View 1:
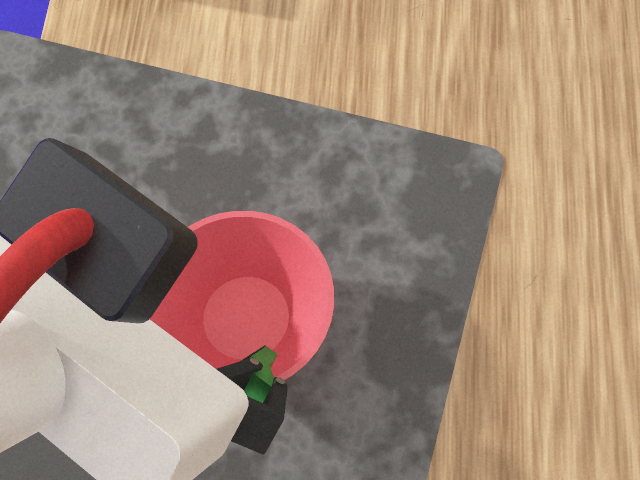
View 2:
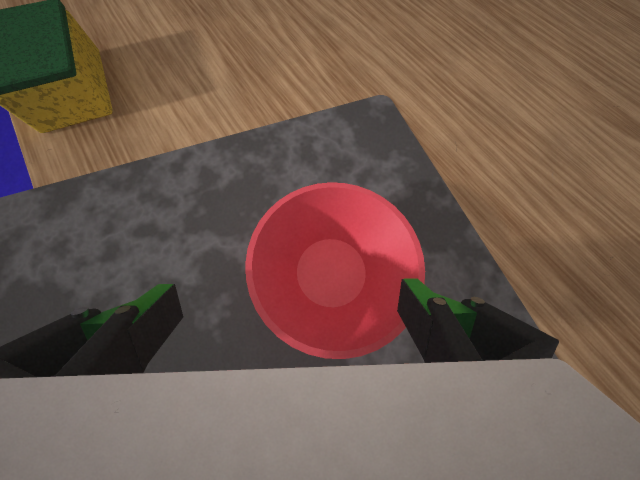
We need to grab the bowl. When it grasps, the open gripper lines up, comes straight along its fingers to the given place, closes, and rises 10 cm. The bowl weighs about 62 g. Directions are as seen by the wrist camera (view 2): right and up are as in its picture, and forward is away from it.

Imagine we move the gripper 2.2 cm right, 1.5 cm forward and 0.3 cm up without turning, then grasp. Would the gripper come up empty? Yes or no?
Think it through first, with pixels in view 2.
Open fingertips: (236, 287) and (428, 283)
Their height above the table: 3.2 cm
Way in: clear.
The fingers overlap it by 1.4 cm from their tips.
Width at the pads: 9.4 cm
Once gripped, the pads press on it about 15° from head-on.
Weight: about 62 g
Center of mass: (332, 267)
The pads can hold that.
Answer: No

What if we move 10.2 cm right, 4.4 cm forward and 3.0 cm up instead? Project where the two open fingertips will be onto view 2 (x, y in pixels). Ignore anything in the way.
(373, 238) and (526, 236)

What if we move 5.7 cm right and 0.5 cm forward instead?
(300, 298) and (507, 293)
